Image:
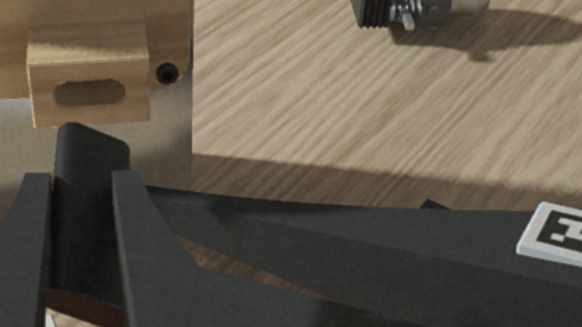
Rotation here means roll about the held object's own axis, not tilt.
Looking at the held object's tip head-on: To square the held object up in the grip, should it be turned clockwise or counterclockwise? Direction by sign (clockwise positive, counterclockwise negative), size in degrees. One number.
27
